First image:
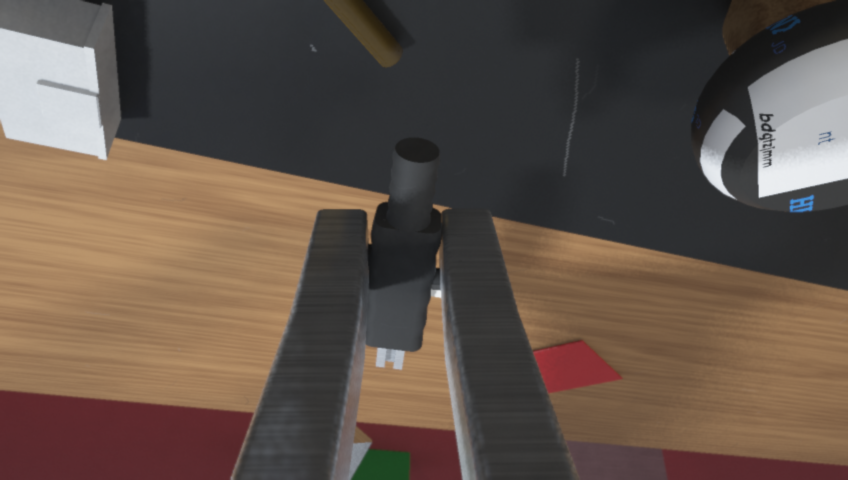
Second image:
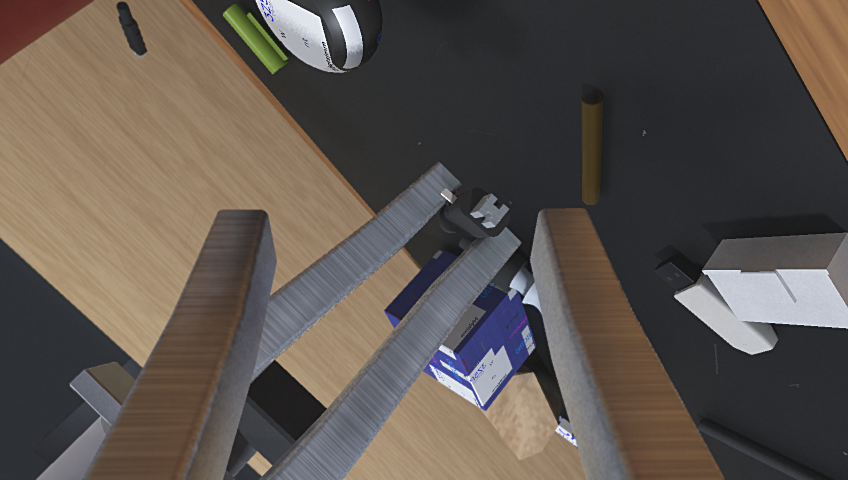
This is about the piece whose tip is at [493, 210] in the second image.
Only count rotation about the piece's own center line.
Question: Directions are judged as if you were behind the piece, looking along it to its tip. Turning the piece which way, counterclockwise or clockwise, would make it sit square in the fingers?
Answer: counterclockwise
